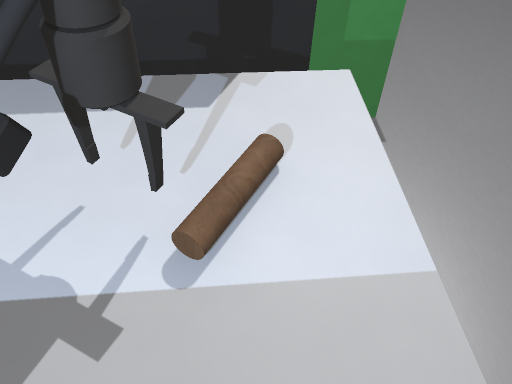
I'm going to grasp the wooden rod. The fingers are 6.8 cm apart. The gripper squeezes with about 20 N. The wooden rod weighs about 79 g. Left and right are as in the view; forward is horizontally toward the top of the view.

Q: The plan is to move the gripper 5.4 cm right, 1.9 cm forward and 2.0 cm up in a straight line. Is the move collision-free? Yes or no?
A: Yes
